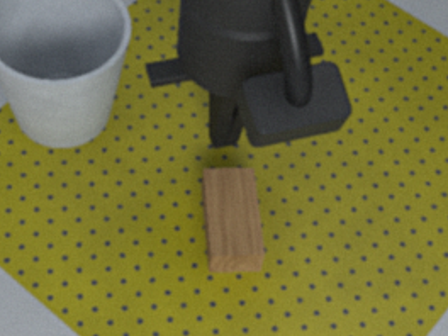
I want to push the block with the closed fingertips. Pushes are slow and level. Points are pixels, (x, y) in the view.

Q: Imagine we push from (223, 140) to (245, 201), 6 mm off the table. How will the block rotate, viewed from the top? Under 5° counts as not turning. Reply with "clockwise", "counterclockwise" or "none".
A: clockwise

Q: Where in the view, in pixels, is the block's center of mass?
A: (231, 219)

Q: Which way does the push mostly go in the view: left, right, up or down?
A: down
